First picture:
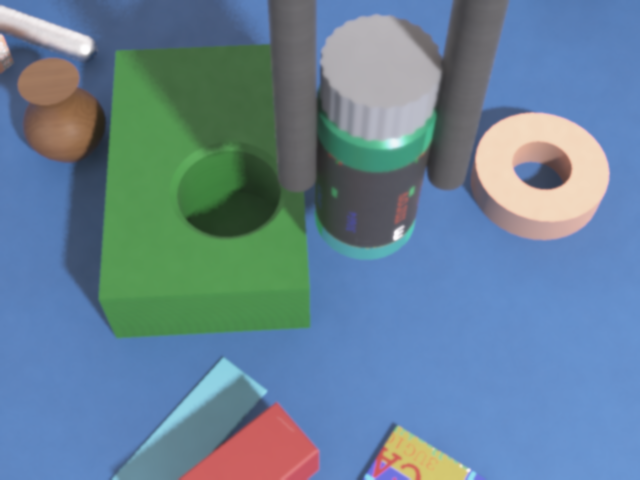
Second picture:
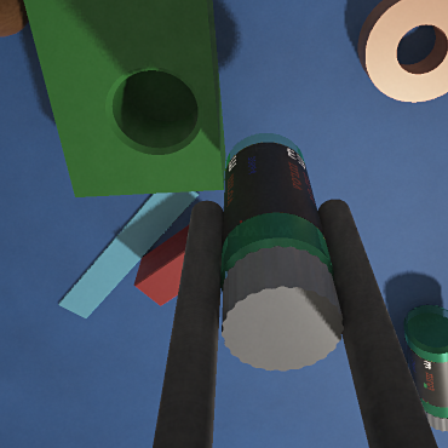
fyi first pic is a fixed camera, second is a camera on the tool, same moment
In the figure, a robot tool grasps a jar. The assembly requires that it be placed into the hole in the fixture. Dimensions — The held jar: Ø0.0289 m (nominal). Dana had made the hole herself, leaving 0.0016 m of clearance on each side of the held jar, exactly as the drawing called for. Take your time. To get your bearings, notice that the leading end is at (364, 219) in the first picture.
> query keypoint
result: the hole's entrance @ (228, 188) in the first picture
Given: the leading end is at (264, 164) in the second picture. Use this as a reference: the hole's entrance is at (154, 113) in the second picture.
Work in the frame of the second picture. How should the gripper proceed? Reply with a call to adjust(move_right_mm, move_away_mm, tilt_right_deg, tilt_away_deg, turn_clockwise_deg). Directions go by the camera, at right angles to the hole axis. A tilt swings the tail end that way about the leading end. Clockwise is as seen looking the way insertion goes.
adjust(-43.0, -10.4, -1, -1, 0)
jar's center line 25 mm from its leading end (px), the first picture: (369, 170)
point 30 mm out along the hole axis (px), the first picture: (219, 129)
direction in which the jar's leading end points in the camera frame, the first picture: [-0.01, 0.50, 0.87]
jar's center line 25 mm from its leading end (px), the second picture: (269, 207)
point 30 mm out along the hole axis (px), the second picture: (136, 154)
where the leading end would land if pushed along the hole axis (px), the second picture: (263, 152)
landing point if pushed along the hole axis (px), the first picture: (362, 235)

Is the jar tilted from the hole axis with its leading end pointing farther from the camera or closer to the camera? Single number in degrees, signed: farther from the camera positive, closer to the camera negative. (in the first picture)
1

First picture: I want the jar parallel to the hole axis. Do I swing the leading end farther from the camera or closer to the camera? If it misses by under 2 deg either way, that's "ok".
ok
